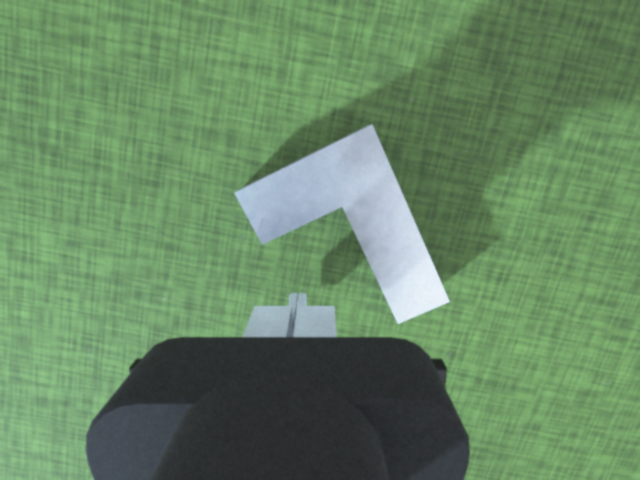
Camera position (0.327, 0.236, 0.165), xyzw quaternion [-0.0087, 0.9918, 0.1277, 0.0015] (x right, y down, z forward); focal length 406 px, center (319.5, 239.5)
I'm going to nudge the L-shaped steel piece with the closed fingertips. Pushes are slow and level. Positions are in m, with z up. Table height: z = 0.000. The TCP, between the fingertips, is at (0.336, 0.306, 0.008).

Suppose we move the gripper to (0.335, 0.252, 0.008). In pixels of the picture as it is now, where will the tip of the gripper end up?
(301, 175)

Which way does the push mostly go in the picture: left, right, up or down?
up

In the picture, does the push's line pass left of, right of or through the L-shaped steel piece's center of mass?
Left of it

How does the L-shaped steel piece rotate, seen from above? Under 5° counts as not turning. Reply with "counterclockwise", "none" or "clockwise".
clockwise
